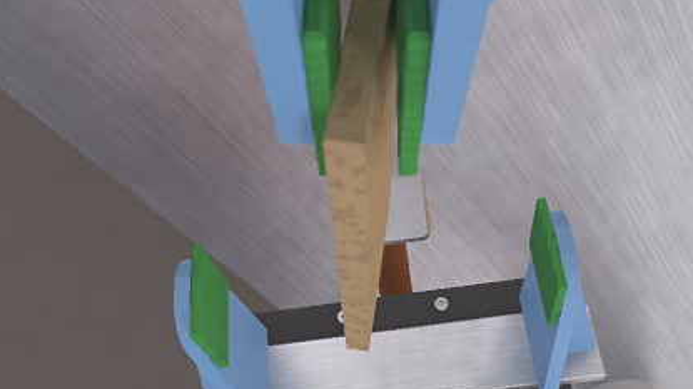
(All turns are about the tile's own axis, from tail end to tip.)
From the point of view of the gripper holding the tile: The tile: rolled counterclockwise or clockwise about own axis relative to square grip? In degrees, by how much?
Clockwise, 8.1°
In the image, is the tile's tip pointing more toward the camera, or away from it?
Away
